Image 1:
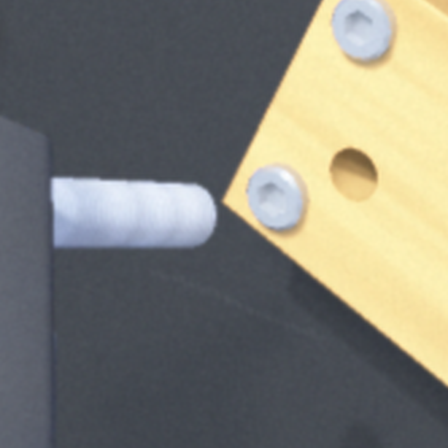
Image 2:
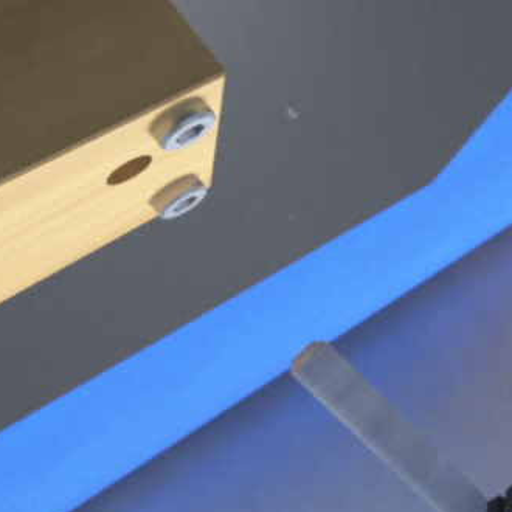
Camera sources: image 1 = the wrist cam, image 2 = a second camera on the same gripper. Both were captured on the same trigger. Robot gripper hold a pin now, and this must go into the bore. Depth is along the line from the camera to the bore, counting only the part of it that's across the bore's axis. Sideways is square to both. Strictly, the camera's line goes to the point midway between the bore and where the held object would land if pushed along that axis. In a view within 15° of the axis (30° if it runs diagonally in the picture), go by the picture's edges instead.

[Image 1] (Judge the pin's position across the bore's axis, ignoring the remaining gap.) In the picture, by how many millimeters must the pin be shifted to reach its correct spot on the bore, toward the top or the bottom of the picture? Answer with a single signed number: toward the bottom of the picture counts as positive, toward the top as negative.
+3.8 mm
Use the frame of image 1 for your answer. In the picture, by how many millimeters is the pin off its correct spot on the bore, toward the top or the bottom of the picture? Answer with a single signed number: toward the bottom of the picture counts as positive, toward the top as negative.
-3.8 mm
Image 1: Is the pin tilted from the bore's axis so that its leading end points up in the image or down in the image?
down
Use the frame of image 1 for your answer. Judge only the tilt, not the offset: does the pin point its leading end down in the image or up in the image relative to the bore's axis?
down
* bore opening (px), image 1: (353,174)
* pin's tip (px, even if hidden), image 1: (195,215)
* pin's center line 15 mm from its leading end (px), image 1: (91,213)
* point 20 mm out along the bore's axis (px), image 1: (254,233)
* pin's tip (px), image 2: (303,352)
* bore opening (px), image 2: (129,170)
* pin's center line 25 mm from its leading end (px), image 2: (449,492)
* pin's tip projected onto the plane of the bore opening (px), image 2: (155,164)
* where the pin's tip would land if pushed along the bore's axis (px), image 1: (339,138)
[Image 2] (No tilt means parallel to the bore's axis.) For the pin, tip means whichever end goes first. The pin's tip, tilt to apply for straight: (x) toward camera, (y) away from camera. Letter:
y
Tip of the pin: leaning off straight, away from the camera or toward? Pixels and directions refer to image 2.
Toward
